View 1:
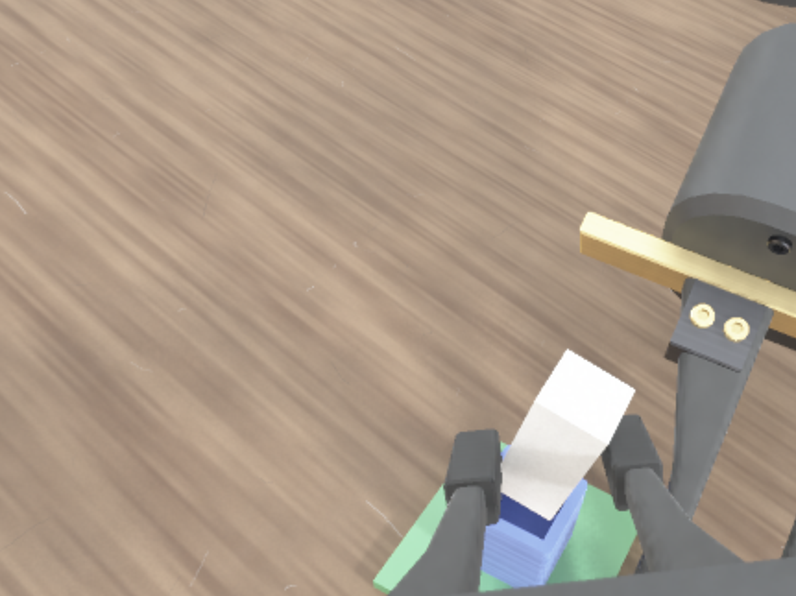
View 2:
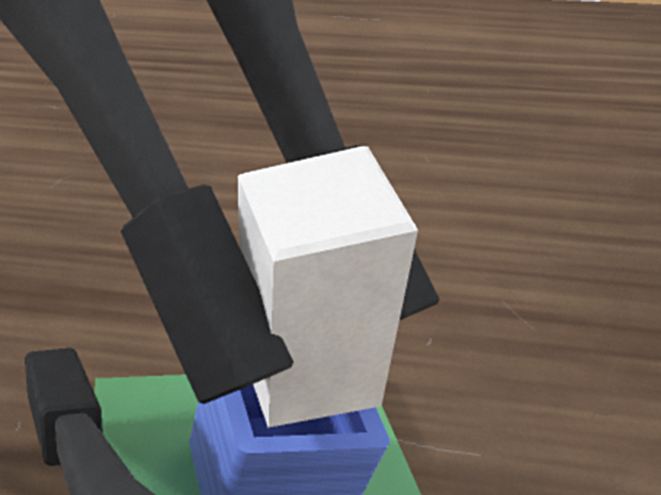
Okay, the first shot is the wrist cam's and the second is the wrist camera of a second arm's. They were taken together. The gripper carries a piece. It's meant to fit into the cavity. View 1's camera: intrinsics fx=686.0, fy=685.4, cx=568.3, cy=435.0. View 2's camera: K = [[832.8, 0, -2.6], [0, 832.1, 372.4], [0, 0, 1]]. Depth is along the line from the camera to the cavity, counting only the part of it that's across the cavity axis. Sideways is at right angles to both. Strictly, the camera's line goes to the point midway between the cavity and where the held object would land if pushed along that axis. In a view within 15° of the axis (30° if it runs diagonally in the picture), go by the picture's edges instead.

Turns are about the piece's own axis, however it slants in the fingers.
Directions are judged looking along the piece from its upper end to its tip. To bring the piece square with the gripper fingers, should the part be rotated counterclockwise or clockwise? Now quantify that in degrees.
counterclockwise, 30°

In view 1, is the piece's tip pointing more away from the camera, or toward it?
away

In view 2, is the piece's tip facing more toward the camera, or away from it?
away
